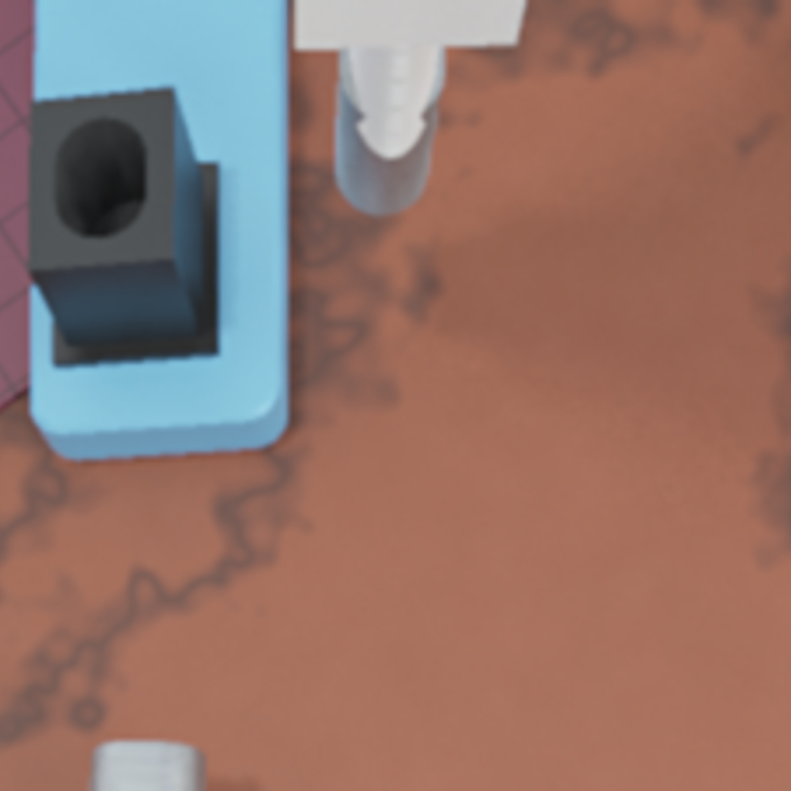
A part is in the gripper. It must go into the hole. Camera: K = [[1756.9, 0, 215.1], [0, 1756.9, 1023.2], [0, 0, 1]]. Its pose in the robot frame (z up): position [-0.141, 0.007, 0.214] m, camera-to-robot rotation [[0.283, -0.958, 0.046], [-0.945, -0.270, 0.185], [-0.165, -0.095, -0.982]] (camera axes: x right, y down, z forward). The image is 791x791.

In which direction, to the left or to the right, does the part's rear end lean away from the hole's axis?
right

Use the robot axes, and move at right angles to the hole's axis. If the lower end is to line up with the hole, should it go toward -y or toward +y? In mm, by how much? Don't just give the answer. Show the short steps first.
Move to the right ≈ -30.4 mm, along [0.51, -0.86, 0.00]
Move away from the viewer ≈ 11.3 mm, along [0.86, 0.51, 0.00]
y: -30.4 × -0.86 + 11.3 × 0.51 = 31.9 mm
Answer: +y, 31.9 mm

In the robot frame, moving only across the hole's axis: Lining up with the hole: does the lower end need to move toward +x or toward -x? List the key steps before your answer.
Move to the right ≈ -30.4 mm, along [0.51, -0.86, 0.00]
Move away from the viewer ≈ 11.3 mm, along [0.86, 0.51, 0.00]
x: -30.4 × 0.51 + 11.3 × 0.86 = -5.8 mm
Answer: -x

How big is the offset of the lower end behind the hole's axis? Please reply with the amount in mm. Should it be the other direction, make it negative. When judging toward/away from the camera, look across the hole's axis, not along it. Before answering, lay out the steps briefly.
Lower end at (382, 155), hole at (100, 178)
Gap along the axis ≈ 5.0 mm
Pushed straight in, it lands at (385, 181)
Its miss has a component of 93.7 px toward the viewer
Scale that way ≈ 8.3 px/mm
Offset = 93.7 / 8.3 = 11.3 mm
Answer: -11.3

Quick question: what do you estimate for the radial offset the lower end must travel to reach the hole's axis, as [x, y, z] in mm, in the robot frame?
[-5.7, 31.9, 0.0]

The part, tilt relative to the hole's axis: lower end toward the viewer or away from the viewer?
away

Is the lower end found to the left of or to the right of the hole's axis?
right

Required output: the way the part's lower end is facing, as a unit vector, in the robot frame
[0.05, 0.14, -0.99]

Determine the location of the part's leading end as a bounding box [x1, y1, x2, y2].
[338, 96, 426, 214]

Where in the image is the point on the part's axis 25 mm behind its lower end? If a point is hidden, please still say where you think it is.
(395, 22)

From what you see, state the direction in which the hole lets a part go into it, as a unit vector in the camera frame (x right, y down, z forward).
[0.17, 0.10, 0.98]
